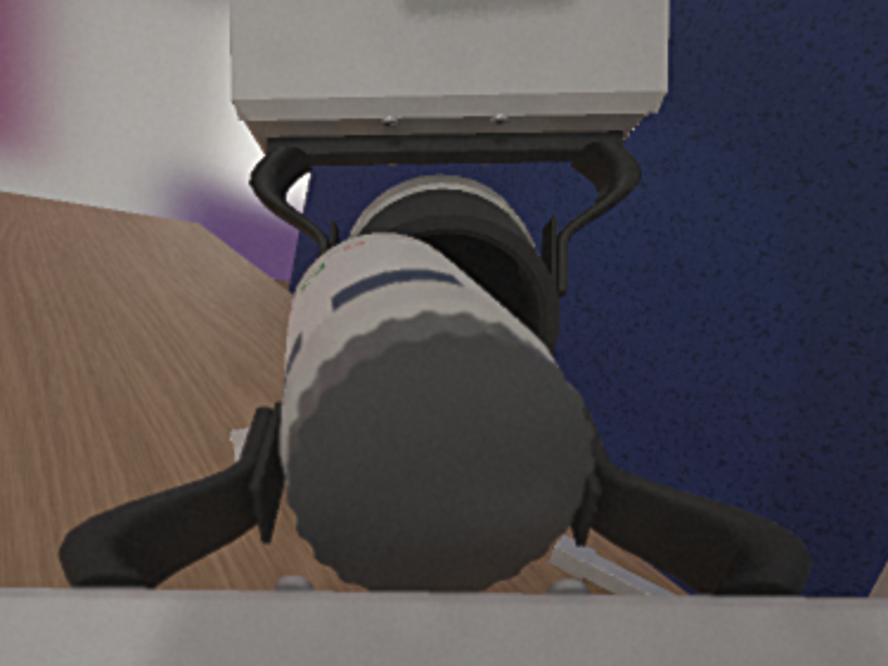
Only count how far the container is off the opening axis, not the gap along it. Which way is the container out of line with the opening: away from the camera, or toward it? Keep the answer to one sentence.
It is out of line toward the camera.
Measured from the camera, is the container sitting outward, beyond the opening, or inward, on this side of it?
Inward
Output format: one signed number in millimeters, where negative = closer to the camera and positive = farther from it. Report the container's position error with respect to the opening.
-4
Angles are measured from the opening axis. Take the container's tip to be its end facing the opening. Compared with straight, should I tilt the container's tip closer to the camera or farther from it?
Closer to the camera.
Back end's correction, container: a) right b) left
b
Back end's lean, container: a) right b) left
a
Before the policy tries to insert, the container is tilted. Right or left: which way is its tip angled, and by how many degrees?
Left, 9 degrees
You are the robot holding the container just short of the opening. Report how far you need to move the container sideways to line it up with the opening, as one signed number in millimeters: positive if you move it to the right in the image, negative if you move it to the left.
+20 mm
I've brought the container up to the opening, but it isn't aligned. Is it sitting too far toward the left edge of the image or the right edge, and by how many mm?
The left edge, 20 mm
